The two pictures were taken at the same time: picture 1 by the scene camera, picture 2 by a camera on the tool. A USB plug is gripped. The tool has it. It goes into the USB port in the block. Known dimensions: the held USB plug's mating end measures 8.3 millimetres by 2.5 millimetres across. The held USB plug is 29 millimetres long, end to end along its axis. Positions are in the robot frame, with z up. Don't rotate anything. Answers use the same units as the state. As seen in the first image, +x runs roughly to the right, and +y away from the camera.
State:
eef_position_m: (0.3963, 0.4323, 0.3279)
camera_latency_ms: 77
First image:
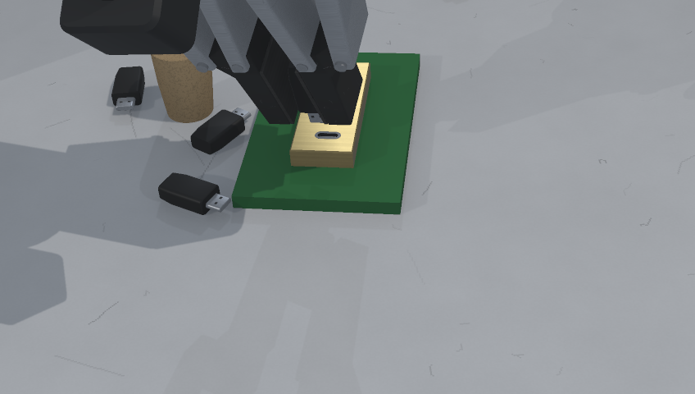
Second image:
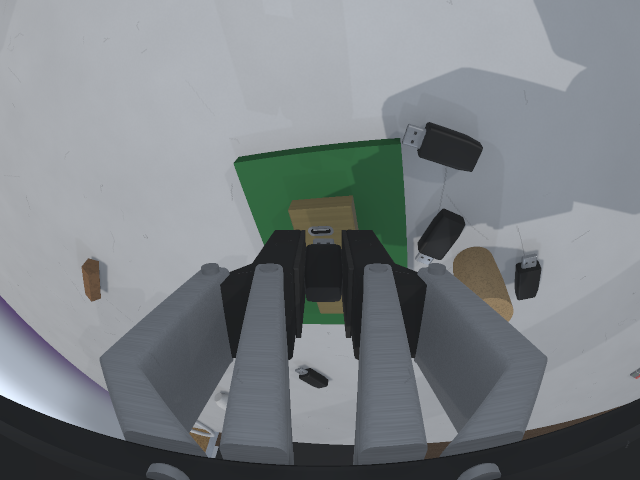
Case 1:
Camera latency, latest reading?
77 ms

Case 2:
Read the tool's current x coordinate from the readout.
0.3963
